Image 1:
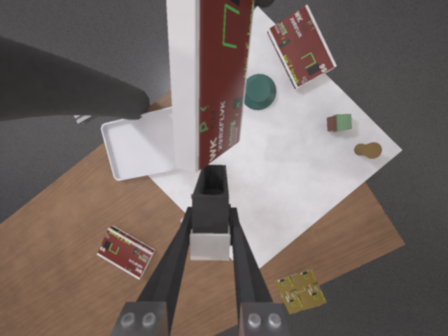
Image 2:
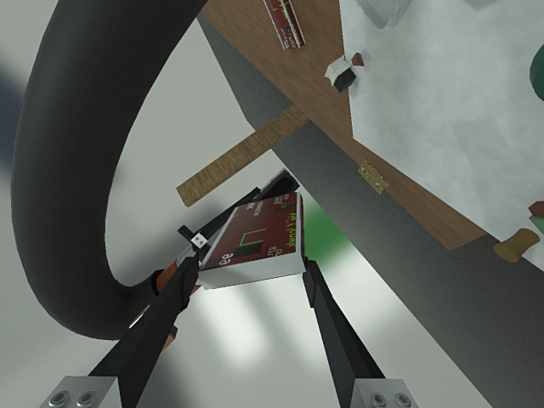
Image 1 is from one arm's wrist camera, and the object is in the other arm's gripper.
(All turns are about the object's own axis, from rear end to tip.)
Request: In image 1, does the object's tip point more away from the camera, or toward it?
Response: Away
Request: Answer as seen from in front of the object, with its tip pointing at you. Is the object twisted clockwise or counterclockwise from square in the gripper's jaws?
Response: Clockwise
